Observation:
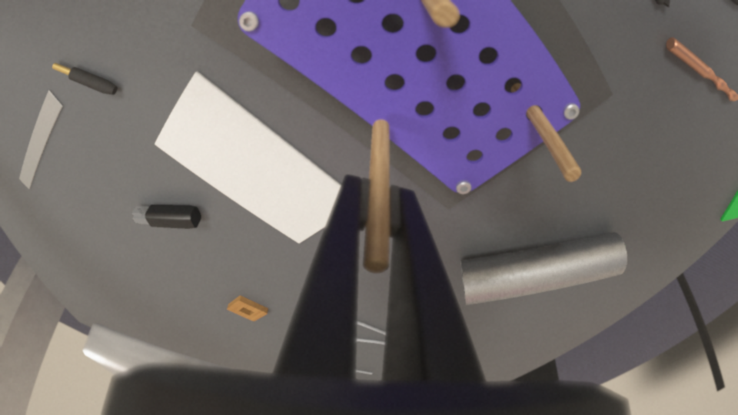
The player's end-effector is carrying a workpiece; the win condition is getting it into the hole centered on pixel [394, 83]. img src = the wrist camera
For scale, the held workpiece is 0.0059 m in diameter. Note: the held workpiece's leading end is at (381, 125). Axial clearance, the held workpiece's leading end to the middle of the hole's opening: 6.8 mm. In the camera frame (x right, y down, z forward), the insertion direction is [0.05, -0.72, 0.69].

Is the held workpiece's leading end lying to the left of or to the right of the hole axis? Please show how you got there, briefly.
Tip at (381, 125), hole at (394, 83)
Gap along the axis ≈ 6.8 mm
Pushed straight in, it lands at (381, 116)
Its miss has a component of 13.4 px left
Scale that way ≈ 2.75 px/mm
Offset = 13.4 / 2.75 = 4.9 mm
Answer: Left

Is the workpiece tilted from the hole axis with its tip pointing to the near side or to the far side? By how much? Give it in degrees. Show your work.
Tip at (381, 125)
50 mm back along its center line: (377, 232)
If it were straight, that would be at (377, 232)
The difference has a component of 0.0 px to the far side
At about 2.64 px/mm, that's 0.0 / 2.64 = 0.0 mm
Its back end leans asin(0.0 / 50) = 0° that way
Answer: 0°

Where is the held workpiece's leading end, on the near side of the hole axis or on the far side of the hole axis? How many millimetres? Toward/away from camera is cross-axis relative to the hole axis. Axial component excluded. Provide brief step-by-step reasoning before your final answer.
Tip at (381, 125), hole at (394, 83)
Gap along the axis ≈ 6.8 mm
Pushed straight in, it lands at (381, 116)
Its miss has a component of 33.5 px to the far side
Scale that way ≈ 2.41 px/mm
Offset = 33.5 / 2.41 = 13.9 mm
Answer: 13.9 mm to the far side

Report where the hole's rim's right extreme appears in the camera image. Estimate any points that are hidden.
(405, 83)

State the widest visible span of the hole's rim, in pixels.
21

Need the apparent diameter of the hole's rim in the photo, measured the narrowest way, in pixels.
18

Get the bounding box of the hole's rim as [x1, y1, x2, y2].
[384, 73, 405, 92]

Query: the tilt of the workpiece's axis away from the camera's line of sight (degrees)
31

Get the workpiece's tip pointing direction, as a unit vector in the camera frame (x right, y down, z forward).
[0.05, -0.72, 0.69]

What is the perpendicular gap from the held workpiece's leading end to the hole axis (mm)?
14.7
